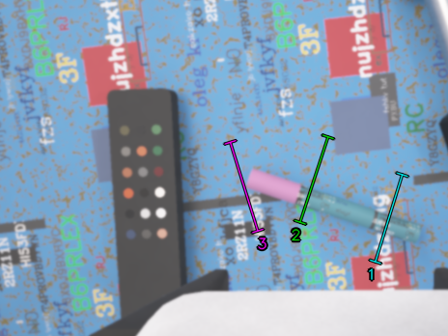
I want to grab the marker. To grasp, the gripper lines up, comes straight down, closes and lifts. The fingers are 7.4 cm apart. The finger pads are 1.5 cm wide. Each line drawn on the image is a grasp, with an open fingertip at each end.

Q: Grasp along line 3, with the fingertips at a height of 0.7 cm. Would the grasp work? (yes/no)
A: no
